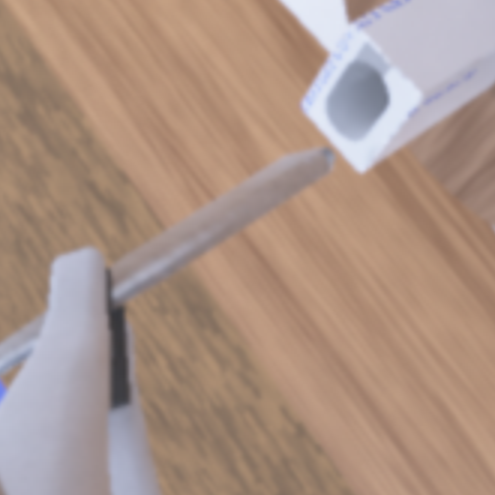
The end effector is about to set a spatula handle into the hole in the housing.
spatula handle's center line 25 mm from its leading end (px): (226, 215)

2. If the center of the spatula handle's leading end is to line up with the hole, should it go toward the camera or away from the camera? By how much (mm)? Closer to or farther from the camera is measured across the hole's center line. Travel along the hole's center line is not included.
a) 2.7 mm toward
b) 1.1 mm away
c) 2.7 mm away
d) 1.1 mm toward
a

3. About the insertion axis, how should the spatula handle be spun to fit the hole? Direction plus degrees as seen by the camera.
CCW 26°

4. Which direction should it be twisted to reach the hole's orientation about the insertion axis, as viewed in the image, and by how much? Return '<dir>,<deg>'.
counterclockwise,26
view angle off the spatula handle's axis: 60°

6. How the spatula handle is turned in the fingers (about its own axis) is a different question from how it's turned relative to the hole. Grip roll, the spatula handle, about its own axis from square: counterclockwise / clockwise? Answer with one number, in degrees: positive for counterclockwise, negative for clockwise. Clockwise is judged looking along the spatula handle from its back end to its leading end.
16
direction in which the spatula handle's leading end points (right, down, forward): [0.82, -0.48, 0.32]
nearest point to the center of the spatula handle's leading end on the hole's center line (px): (312, 129)
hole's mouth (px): (355, 102)
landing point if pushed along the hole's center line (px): (363, 127)
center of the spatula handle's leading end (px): (320, 155)

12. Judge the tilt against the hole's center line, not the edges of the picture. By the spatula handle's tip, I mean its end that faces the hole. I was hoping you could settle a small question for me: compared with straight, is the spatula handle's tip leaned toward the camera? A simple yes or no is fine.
Yes

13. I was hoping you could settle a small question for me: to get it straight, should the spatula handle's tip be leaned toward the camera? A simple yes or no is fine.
No
